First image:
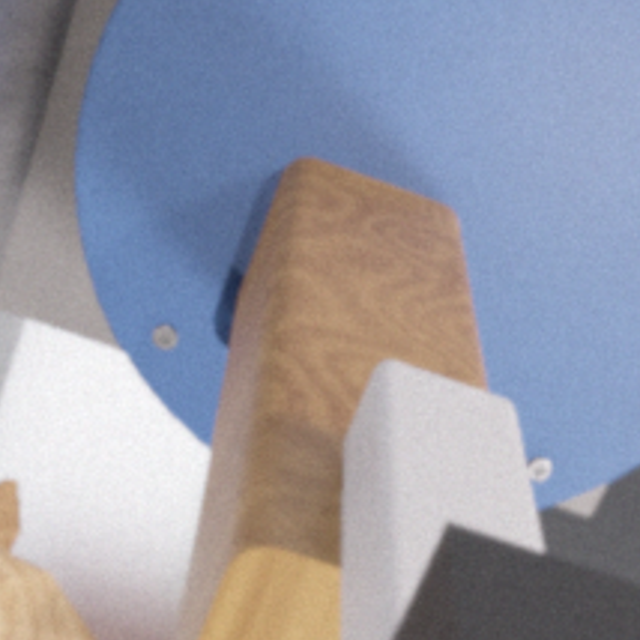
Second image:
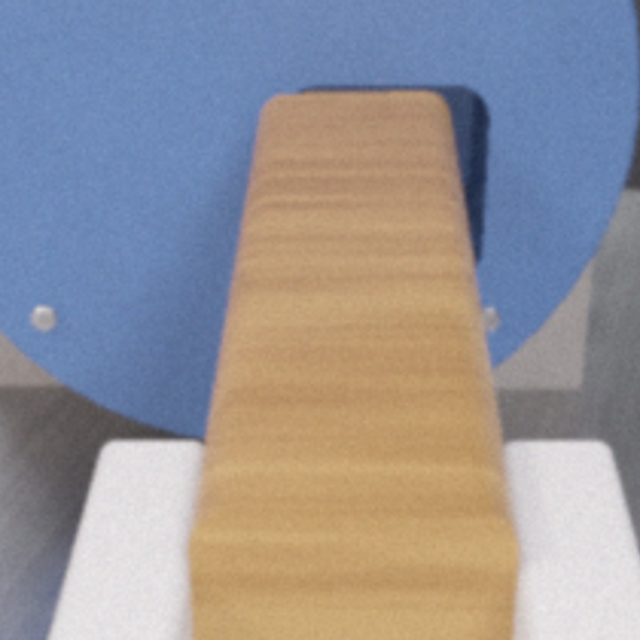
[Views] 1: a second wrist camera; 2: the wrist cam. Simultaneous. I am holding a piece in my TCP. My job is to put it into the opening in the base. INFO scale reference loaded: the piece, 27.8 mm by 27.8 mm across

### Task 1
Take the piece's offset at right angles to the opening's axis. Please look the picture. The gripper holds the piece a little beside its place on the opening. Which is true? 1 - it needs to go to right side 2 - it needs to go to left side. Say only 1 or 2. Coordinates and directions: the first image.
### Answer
2
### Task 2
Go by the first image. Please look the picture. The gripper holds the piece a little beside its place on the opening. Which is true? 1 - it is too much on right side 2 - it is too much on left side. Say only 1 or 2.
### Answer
1
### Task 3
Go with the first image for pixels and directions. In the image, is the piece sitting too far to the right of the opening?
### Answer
Yes
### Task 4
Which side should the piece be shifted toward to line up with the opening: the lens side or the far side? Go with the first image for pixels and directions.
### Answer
the far side
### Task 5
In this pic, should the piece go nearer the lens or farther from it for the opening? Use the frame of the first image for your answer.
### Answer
Farther
